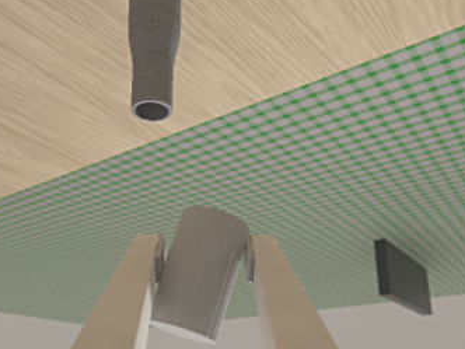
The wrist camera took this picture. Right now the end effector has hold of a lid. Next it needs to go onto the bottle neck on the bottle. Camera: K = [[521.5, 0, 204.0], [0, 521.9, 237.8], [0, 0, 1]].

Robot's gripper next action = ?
Tilt the lid's tail end 17° right, pivoting on its leading end. Move the lid 20.0 mm left and 19.2 mm away from the camera. Then guide it straight on.
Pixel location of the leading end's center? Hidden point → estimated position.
(215, 221)
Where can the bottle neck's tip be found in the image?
(151, 111)
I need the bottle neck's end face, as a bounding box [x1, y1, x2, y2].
[130, 100, 172, 122]
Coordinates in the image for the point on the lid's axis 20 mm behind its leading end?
(194, 289)
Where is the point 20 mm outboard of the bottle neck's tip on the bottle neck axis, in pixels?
(149, 165)
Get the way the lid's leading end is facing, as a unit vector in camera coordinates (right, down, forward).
[0.29, -0.91, 0.29]
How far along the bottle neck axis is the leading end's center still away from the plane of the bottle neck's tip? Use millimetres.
45.3 mm
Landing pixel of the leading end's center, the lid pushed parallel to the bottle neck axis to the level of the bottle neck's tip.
(214, 79)
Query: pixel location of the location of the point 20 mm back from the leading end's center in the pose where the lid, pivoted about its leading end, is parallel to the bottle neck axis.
(216, 292)
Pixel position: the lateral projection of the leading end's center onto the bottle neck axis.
(147, 240)
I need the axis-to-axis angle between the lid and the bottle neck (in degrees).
17
